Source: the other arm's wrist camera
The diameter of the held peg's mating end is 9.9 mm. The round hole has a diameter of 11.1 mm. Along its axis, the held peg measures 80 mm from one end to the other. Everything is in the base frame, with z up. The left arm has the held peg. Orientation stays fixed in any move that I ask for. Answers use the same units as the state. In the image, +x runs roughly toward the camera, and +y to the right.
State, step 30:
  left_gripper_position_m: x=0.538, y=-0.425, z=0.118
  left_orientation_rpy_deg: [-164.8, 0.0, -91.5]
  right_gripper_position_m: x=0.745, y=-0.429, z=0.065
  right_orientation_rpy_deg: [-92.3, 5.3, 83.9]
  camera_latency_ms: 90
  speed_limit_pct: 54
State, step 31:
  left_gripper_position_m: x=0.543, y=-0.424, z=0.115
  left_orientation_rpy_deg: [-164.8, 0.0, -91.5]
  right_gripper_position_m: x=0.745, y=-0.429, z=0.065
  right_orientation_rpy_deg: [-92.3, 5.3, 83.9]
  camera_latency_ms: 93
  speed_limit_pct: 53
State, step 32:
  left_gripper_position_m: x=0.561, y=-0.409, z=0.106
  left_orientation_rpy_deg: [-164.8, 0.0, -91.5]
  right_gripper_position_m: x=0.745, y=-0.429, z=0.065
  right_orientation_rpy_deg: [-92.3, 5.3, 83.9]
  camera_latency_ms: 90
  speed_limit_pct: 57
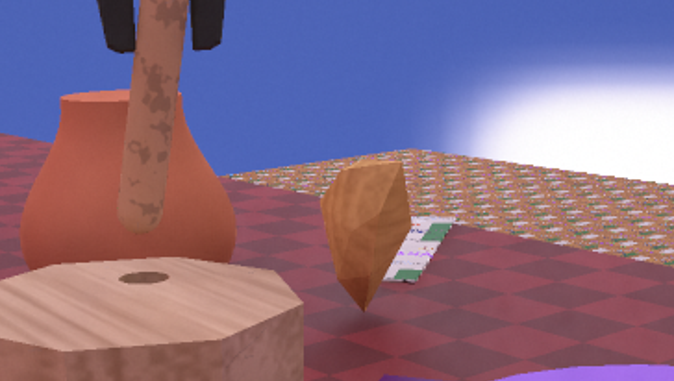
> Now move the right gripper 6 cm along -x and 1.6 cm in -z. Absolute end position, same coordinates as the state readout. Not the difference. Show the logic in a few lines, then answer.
Now at x=0.745, y=-0.429, z=0.065
Move by x=-0.060, y=0.000, z=-0.016
x: 0.745 - 0.060 = 0.685
y: -0.429 + 0.000 = -0.429
z: 0.065 - 0.016 = 0.049
Answer: x=0.685, y=-0.429, z=0.049
